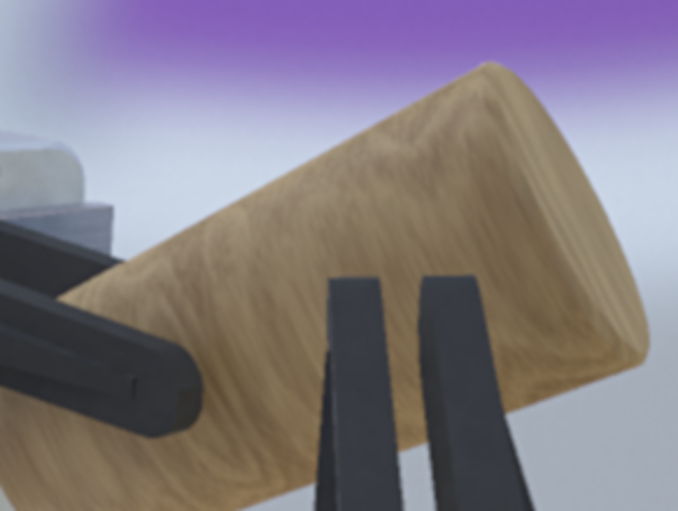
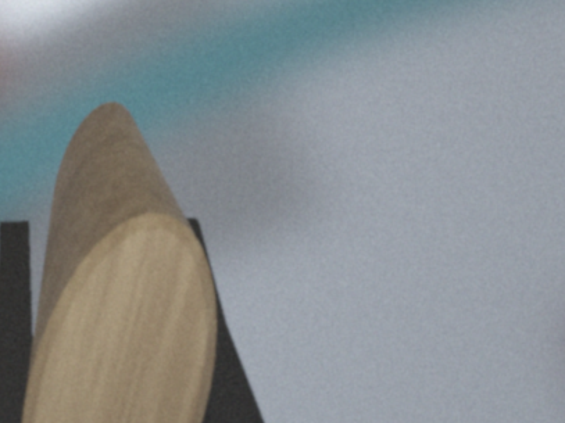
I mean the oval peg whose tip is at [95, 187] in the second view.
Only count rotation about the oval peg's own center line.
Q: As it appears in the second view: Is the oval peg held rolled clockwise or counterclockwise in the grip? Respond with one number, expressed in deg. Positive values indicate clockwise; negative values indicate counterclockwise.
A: 13
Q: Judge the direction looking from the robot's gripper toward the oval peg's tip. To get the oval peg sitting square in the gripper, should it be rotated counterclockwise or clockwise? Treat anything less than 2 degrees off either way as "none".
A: counterclockwise
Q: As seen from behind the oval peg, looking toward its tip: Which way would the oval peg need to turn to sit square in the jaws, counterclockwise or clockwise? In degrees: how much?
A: counterclockwise, 13 degrees
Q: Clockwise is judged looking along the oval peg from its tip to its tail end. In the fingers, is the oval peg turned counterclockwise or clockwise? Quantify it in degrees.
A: counterclockwise, 13 degrees
